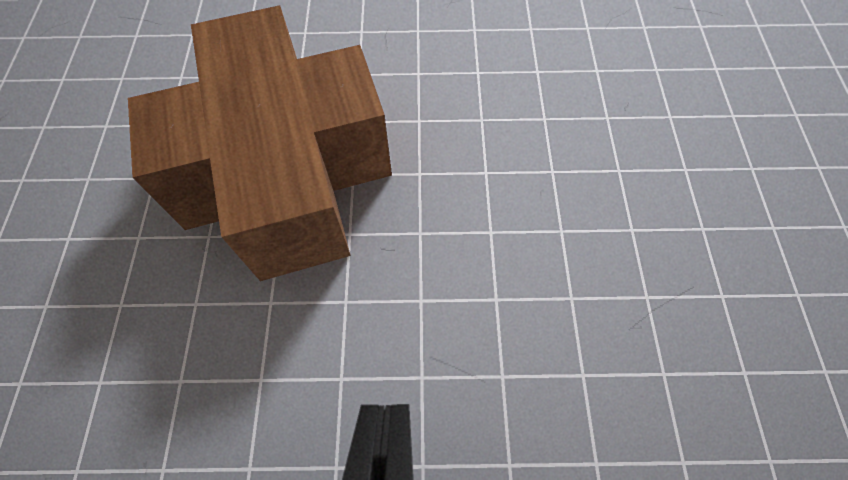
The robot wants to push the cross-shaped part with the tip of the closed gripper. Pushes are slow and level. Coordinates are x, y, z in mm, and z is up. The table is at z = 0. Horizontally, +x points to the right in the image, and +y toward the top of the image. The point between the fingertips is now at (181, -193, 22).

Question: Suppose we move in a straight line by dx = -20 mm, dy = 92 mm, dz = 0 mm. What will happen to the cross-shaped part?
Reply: It slides, and turns counterclockwise by about 30° (seen from above).

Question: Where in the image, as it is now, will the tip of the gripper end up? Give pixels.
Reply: (332, 121)

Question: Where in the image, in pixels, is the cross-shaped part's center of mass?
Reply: (270, 139)

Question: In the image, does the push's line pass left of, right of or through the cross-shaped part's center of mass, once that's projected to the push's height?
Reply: Right of it

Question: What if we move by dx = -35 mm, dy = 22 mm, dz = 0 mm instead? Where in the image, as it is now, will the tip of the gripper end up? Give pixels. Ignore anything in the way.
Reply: (255, 336)

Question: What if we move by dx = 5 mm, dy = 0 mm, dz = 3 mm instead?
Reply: (408, 427)

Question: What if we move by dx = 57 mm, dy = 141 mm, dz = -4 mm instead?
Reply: (553, 20)
